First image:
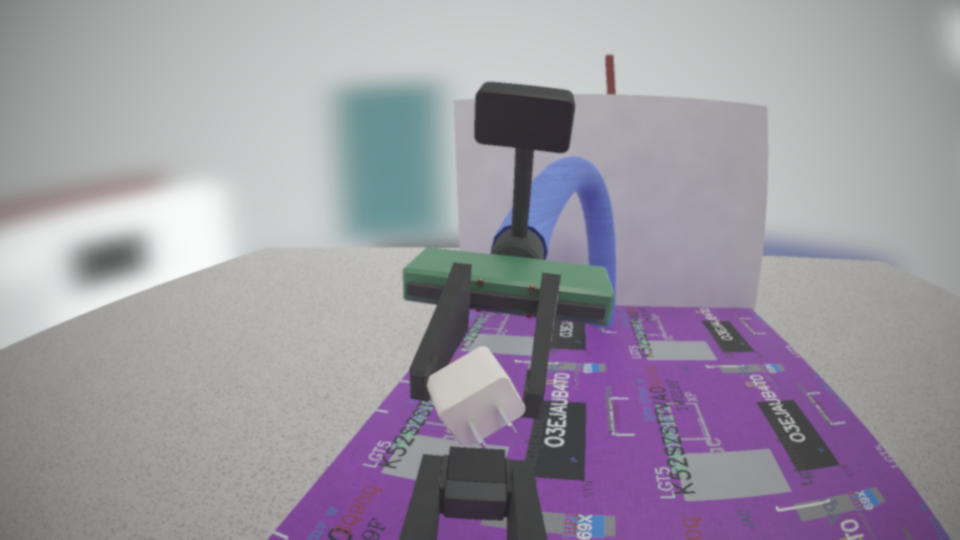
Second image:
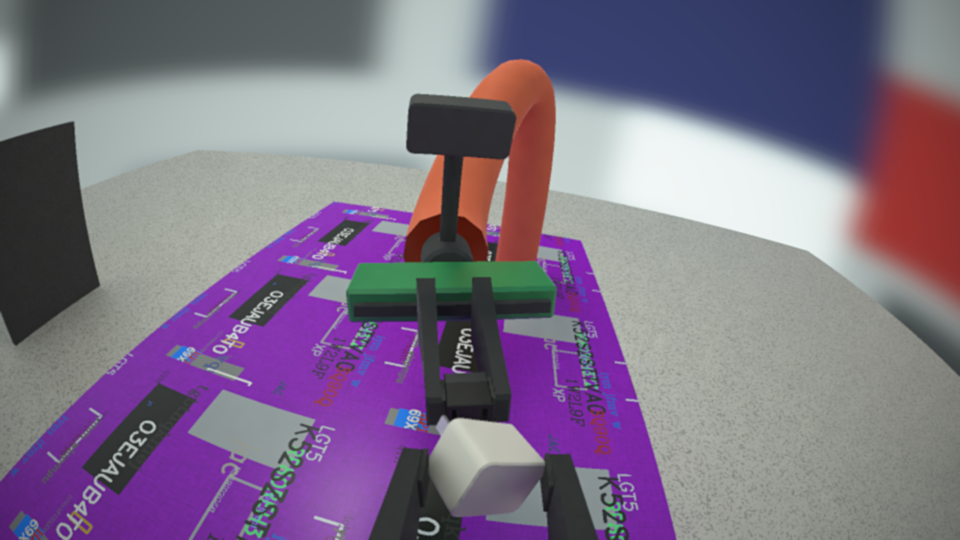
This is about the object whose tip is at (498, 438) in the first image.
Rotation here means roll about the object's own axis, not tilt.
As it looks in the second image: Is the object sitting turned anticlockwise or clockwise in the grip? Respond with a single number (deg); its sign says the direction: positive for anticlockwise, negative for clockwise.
-29

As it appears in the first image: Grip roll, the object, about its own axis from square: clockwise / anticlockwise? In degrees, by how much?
29° anticlockwise

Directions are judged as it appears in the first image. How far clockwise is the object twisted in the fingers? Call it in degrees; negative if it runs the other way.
-29

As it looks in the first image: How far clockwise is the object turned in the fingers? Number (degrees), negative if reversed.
-29
